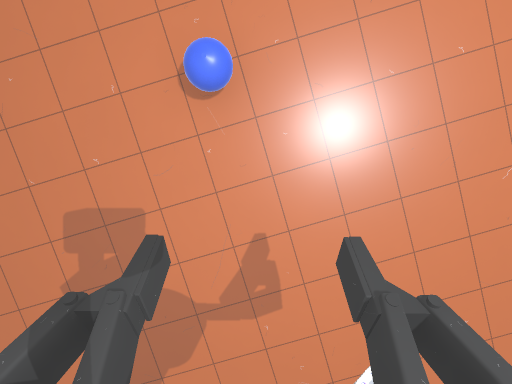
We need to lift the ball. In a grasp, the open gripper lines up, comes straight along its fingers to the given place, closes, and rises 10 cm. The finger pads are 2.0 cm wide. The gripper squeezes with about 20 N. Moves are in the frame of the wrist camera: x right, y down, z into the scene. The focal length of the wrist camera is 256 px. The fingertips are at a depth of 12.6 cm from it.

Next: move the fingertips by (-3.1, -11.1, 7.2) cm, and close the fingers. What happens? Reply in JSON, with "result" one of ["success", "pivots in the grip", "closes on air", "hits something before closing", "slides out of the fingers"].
{"result": "success"}
